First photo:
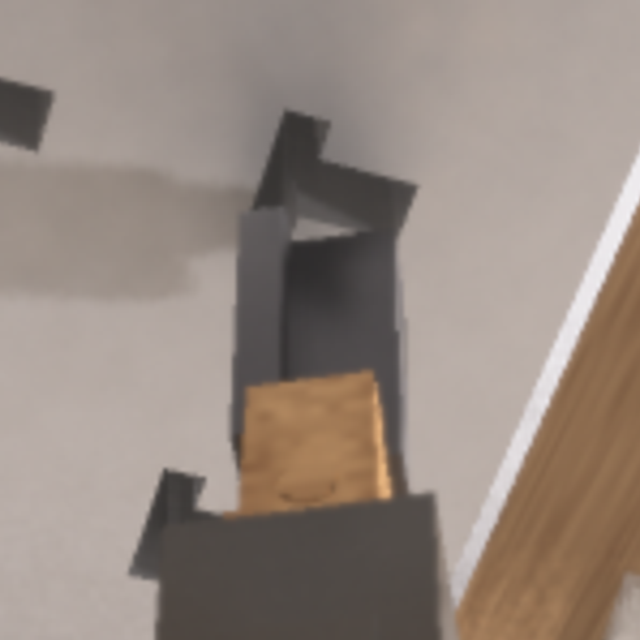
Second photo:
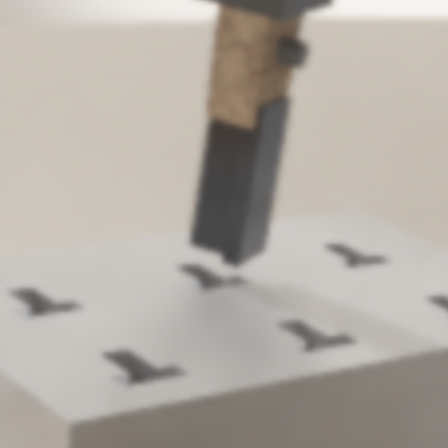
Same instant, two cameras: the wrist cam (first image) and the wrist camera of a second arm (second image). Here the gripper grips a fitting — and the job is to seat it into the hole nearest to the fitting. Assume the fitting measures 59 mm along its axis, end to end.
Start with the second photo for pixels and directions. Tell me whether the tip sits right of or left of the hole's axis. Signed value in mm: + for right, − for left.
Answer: 2.1
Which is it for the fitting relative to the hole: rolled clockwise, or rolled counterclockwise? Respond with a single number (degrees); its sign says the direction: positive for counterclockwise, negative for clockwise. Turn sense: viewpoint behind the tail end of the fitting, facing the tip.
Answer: 27
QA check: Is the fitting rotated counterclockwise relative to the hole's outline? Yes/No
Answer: Yes
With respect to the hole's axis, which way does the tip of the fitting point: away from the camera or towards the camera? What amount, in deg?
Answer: 2° away
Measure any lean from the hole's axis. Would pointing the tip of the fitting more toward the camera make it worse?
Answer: No
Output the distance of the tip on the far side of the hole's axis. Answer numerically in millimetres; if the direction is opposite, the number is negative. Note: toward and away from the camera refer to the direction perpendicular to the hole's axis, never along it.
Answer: 1.8
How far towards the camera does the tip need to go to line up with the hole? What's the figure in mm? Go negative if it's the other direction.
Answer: 1.8
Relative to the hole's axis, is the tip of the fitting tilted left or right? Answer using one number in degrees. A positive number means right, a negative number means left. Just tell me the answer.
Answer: -3
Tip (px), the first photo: (325, 263)
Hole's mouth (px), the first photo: (335, 195)
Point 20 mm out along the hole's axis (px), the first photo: (357, 387)
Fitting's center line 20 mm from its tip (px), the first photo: (325, 464)
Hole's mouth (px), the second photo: (204, 275)
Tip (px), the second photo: (223, 251)
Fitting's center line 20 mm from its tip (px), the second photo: (245, 110)
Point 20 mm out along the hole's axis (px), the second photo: (219, 133)
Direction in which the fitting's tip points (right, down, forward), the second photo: [-0.10, 0.88, 0.47]
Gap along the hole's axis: 3.2 mm
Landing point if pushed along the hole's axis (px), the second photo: (220, 273)
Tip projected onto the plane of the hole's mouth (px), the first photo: (322, 234)
